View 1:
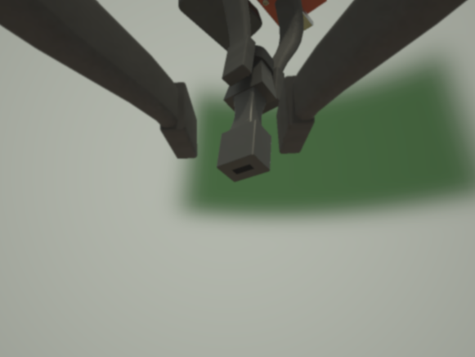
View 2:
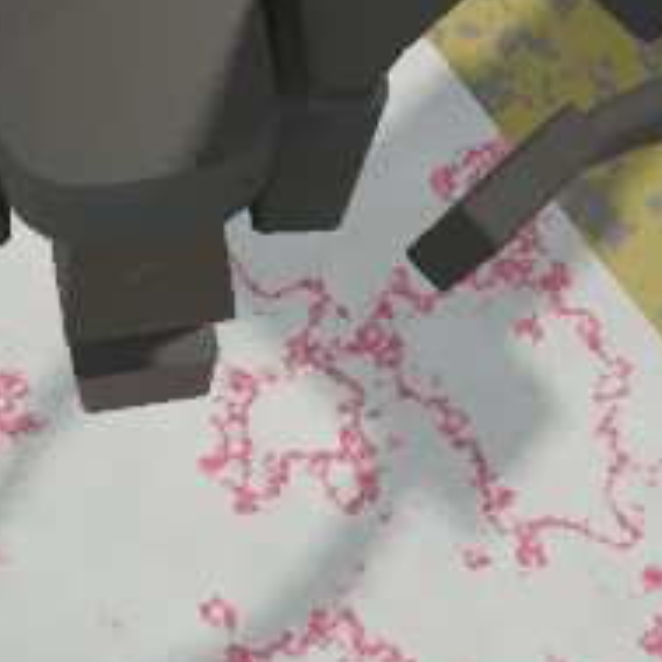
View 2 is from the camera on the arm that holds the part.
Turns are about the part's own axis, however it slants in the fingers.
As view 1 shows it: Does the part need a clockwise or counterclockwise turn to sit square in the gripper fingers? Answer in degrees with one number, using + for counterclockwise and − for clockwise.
6
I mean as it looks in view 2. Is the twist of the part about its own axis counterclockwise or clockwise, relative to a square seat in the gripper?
counterclockwise
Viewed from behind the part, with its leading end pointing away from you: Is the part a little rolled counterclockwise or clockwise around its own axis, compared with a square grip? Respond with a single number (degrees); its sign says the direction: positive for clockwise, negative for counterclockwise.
-6
